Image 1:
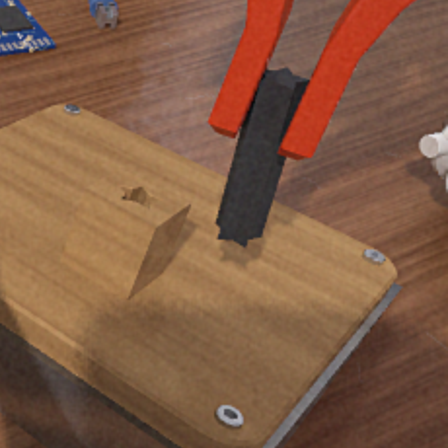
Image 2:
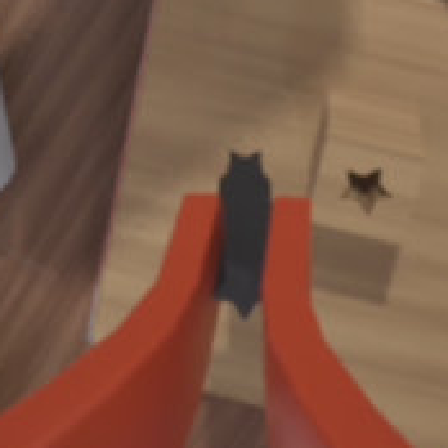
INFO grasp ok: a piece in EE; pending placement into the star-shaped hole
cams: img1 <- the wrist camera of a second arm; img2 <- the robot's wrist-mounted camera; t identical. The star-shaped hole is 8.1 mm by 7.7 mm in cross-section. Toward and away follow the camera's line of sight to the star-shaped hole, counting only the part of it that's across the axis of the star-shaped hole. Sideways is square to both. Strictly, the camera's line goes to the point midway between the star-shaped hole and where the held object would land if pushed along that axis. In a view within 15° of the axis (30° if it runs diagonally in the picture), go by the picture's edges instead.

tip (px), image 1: (236, 234)
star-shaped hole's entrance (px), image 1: (138, 195)
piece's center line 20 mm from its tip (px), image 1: (265, 134)
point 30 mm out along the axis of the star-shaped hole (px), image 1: (194, 45)
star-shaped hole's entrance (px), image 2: (365, 191)
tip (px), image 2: (244, 171)
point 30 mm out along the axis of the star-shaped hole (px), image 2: (373, 339)
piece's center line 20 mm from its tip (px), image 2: (244, 240)
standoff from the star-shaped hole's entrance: 1.9 mm
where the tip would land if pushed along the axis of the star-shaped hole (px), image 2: (246, 164)
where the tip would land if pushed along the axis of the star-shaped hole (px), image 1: (232, 242)

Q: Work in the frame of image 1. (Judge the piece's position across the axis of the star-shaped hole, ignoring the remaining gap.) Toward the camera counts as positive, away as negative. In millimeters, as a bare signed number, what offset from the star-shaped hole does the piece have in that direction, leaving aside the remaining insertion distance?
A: 4.4

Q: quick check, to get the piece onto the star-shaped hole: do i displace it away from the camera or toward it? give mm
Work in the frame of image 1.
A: away from the camera, 4.4 mm

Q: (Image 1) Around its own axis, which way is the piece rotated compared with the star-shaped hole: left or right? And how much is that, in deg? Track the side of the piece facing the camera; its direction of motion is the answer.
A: 6 degrees left

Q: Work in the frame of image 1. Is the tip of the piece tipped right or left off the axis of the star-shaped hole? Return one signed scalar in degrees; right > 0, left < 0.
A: 7

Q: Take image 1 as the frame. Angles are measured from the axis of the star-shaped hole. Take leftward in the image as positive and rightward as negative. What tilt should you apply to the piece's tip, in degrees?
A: 7°

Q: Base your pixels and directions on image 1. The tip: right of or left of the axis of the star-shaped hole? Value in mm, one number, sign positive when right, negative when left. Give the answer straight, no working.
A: 17.3

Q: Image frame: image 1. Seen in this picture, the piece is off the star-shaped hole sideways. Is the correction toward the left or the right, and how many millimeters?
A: Toward the left, 17.3 mm

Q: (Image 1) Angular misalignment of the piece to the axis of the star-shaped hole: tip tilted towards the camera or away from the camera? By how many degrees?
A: 6 degrees away

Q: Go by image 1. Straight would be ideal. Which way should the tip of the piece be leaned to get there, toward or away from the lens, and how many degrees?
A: Toward the lens, 6°
